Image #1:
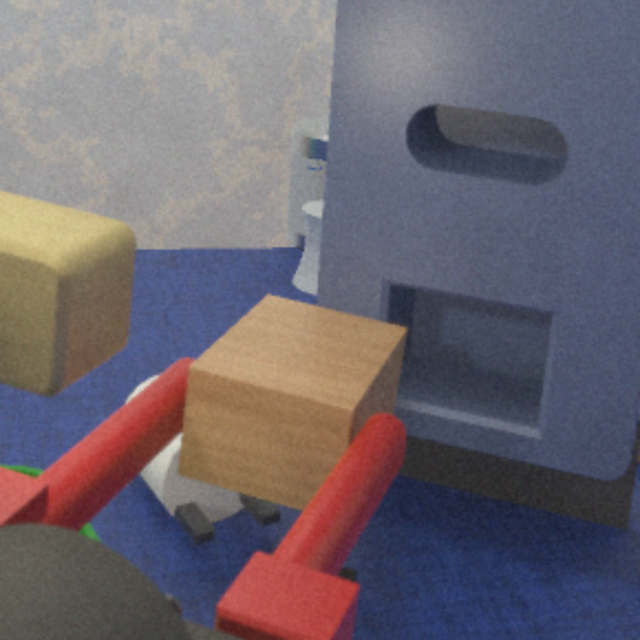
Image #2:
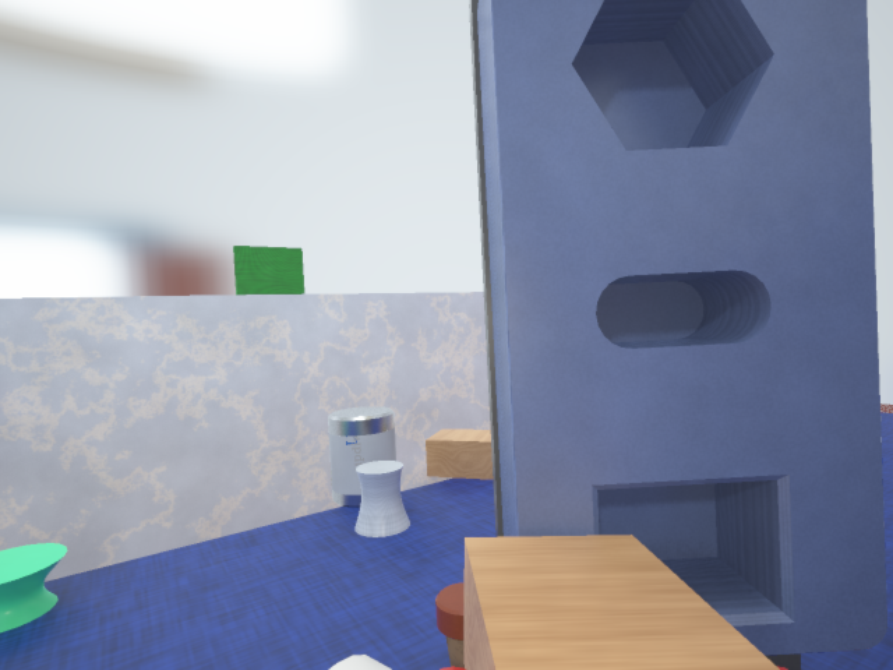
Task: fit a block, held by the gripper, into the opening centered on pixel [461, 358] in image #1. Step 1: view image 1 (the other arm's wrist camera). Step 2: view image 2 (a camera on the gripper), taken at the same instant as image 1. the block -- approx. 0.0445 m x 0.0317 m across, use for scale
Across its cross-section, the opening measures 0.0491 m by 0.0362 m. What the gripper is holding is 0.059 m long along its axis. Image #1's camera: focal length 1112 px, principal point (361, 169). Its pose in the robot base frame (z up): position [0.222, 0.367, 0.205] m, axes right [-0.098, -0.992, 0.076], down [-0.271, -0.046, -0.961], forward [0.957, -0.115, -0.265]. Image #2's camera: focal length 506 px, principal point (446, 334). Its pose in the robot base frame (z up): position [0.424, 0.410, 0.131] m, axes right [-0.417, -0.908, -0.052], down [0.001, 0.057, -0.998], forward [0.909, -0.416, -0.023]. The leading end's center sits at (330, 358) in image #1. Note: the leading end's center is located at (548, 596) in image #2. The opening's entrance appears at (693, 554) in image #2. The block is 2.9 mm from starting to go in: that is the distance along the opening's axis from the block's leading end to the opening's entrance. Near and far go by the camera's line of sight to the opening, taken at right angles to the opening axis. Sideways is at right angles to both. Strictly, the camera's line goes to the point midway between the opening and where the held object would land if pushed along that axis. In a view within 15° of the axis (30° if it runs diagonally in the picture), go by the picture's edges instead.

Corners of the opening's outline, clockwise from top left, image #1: (388, 286), (551, 317), (536, 431), (378, 396)
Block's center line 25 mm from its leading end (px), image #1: (304, 390)
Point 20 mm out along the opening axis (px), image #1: (445, 386)
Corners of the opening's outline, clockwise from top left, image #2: (599, 492), (782, 482), (787, 615), (605, 626)
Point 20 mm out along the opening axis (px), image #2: (737, 594)
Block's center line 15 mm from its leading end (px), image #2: (565, 629)
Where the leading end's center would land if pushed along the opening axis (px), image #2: (546, 590)
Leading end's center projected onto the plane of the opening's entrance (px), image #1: (333, 354)
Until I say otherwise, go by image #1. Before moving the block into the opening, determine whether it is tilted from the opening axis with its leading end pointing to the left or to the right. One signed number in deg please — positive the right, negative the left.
-3
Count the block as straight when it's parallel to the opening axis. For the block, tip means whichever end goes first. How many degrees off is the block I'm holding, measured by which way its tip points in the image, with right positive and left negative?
-3°
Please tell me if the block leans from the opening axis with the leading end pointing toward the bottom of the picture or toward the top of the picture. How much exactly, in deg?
Down, 1°
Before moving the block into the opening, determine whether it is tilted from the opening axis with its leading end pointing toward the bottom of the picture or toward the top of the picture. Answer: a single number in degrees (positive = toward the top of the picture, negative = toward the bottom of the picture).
-1
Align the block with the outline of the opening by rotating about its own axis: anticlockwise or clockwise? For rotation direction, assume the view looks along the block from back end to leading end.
Anticlockwise
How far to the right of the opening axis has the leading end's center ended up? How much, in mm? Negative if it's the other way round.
-40.6
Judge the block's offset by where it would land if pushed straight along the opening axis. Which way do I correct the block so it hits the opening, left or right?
right
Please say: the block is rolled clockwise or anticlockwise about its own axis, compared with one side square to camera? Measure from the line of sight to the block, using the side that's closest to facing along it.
Anticlockwise
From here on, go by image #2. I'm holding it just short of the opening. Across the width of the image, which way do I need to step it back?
To the right.
